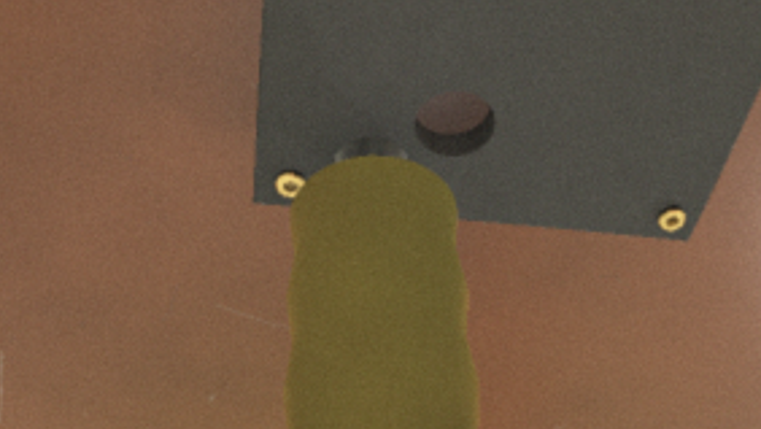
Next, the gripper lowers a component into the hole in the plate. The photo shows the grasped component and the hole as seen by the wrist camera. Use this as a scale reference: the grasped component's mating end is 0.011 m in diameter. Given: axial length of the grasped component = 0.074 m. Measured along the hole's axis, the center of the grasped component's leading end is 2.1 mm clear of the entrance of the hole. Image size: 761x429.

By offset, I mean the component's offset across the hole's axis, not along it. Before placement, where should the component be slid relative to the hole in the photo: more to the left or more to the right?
It should be slid more to the right.
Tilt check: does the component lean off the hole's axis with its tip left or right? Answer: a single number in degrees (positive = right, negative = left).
-1
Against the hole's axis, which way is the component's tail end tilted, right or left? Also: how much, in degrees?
1 degree right
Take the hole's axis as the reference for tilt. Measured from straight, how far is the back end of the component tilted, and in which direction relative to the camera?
2°, away from the camera
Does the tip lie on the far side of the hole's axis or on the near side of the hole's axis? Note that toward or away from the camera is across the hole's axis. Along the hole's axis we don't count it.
far side
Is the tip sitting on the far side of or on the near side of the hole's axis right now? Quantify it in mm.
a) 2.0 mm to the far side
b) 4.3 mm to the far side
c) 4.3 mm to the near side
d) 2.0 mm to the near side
b
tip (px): (370, 165)
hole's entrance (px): (455, 124)
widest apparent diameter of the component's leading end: 73 px
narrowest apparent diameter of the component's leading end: 54 px
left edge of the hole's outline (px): (414, 128)
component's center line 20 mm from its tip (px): (376, 271)
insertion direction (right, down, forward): [0.02, -0.75, 0.67]
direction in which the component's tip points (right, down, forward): [0.01, -0.77, 0.64]
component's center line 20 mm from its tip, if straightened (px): (374, 266)
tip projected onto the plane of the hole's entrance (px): (370, 155)
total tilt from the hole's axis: 2 degrees
